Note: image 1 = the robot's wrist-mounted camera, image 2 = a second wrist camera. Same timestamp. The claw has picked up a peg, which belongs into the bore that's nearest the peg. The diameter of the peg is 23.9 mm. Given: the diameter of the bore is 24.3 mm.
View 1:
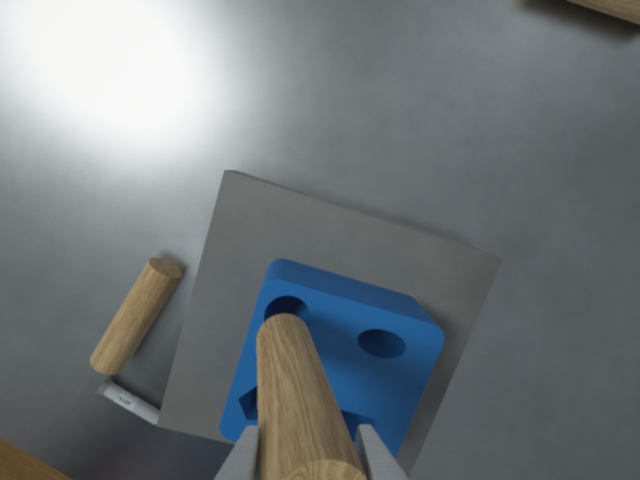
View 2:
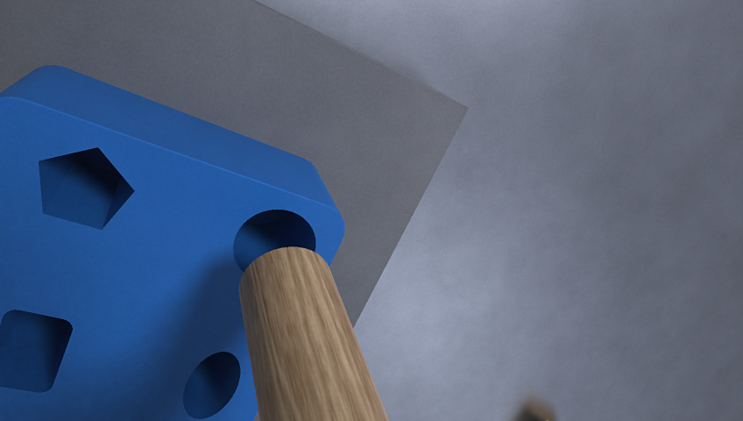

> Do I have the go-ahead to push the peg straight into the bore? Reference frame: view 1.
No. Tilt the peg's back end 7° left and 4° away from the camera, pivoting on its leading end. Shift the peg 1 mm right. Then guide it straight in.
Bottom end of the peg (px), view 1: (283,338)
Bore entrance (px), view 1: (287,317)
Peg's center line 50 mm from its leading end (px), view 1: (296,406)
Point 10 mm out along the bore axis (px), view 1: (286,326)
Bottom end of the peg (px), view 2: (286,284)
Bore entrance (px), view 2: (275,247)
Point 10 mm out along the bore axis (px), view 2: (279,263)
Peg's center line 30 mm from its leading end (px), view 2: (310,372)
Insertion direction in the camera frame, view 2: [-0.27, -0.40, 0.87]
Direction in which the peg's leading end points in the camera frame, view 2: [-0.30, -0.53, 0.79]
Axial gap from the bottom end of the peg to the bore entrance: 23 mm
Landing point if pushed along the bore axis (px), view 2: (275,244)
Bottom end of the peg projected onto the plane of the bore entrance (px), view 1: (285,317)
